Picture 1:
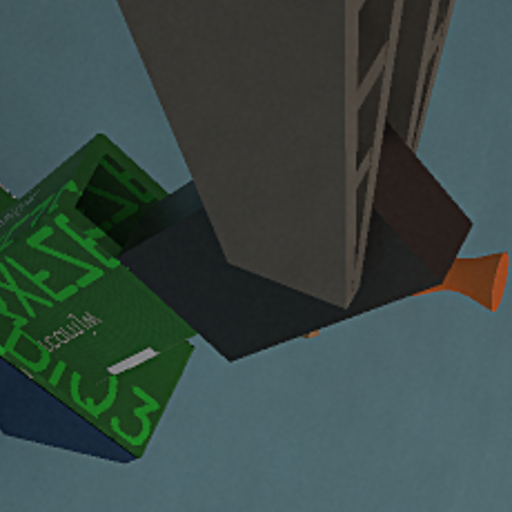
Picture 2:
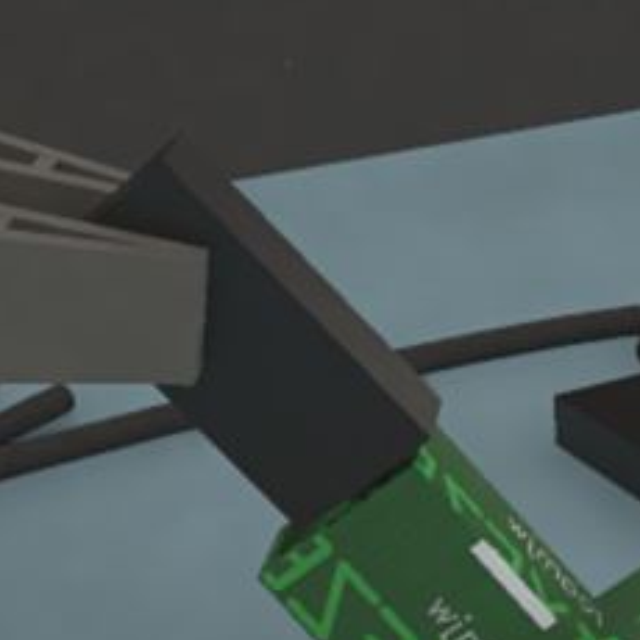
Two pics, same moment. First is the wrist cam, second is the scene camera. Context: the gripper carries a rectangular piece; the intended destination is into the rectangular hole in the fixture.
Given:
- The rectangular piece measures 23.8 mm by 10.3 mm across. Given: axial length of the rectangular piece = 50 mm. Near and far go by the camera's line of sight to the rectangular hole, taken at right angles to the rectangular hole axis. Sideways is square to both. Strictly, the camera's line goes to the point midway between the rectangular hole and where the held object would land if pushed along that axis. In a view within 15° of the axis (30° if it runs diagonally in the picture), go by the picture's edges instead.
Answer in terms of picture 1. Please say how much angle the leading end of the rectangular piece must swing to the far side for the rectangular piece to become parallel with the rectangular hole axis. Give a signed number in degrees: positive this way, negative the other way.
-4
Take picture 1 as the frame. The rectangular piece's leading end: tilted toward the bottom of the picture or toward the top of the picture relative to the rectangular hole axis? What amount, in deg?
1° up
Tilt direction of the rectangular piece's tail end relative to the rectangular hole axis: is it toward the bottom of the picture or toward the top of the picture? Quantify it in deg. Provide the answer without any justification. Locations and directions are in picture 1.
1° down
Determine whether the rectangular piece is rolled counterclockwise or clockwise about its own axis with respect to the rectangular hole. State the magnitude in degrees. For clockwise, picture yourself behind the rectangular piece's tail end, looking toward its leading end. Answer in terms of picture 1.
3° clockwise
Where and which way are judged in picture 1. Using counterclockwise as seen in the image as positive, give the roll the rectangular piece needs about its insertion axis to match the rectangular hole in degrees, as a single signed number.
3
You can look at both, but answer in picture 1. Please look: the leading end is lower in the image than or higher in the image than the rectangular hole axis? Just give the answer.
lower
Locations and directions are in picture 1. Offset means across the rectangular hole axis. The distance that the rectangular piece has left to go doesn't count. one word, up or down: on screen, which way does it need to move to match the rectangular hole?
up
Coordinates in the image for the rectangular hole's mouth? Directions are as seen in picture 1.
[153, 235]
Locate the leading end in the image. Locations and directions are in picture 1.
[190, 287]
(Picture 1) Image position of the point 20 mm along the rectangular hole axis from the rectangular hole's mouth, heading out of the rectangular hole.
[226, 187]
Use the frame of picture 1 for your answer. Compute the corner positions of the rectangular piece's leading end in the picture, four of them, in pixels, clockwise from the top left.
[148, 207], [257, 313], [229, 362], [116, 258]
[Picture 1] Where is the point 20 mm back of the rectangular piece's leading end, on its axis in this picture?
[261, 252]
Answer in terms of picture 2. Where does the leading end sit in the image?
[371, 466]
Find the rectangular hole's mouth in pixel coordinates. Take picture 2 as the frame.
[344, 497]
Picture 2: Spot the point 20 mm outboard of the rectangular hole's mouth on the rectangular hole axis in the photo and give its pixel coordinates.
[246, 390]
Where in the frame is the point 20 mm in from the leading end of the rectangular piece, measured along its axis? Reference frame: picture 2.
[268, 361]
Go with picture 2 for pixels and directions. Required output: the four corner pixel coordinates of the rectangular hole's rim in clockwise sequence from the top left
[287, 527], [417, 430], [404, 465], [270, 564]
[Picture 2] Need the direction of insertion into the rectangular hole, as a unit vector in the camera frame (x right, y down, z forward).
[0.67, 0.74, 0.08]
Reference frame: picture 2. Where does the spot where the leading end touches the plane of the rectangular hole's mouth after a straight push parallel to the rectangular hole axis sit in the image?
[382, 479]
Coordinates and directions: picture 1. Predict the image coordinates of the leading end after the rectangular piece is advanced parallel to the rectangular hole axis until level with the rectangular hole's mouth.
[182, 291]
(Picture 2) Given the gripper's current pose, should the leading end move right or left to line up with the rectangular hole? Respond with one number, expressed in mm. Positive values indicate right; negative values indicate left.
-5.6
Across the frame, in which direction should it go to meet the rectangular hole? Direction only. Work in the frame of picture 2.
left
